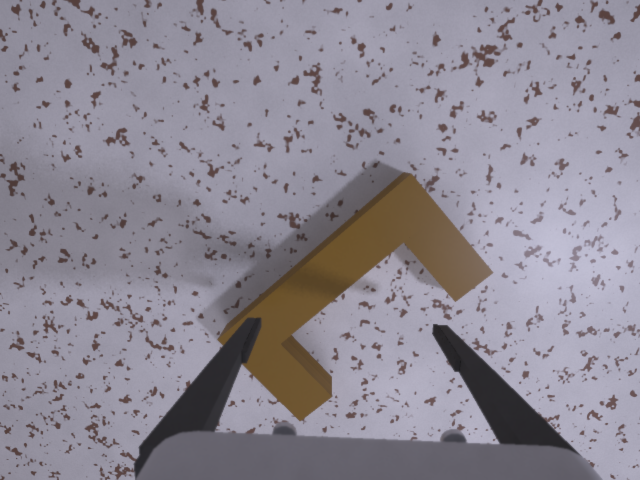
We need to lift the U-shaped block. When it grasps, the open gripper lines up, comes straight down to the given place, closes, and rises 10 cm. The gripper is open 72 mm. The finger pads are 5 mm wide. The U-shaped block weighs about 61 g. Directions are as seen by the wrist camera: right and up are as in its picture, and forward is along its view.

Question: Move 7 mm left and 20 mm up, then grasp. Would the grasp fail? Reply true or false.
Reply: true

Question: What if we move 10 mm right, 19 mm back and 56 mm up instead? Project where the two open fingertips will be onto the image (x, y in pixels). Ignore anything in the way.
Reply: [279, 182] and [473, 188]

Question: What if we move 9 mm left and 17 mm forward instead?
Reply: [248, 314] and [402, 319]

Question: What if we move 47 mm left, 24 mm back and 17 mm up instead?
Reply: [119, 290] and [320, 298]

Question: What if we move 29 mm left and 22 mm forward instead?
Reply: [209, 312] and [358, 317]
